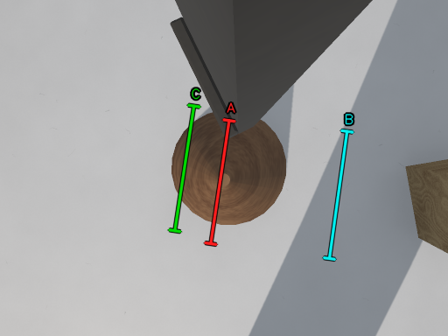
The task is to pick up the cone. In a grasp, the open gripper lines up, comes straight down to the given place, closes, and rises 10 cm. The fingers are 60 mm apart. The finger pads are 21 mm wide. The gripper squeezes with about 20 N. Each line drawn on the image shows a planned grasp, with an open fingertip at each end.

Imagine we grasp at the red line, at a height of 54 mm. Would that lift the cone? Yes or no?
Yes
